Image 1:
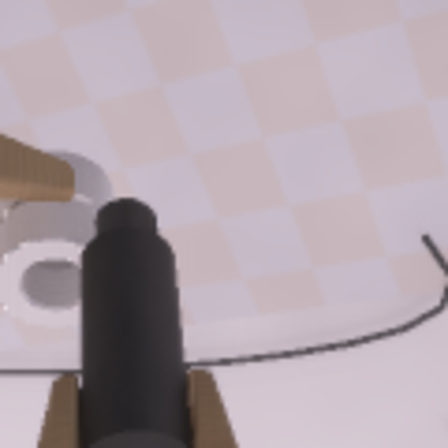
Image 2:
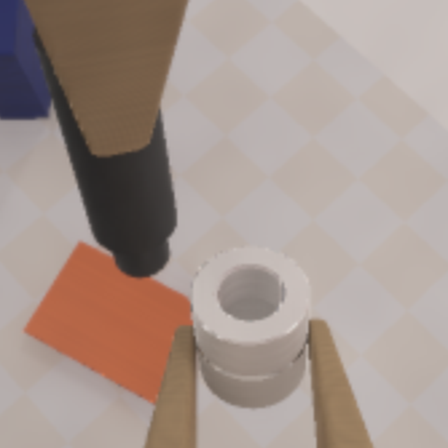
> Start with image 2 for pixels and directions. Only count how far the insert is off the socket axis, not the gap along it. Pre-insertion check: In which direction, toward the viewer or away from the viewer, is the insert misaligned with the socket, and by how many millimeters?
Away from the viewer, 8.7 mm
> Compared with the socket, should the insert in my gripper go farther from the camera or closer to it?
It should go closer to the camera.
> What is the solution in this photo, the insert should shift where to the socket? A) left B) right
B
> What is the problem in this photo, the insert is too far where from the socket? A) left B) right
A
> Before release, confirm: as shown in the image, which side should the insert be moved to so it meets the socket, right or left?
Right
